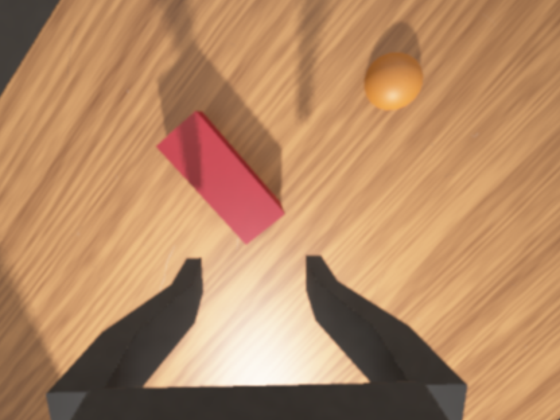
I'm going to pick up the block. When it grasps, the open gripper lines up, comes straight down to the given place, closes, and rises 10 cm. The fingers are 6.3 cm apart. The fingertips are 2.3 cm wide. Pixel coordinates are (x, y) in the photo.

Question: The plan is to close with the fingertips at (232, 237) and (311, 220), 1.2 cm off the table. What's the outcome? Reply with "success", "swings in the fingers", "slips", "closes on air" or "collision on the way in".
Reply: slips
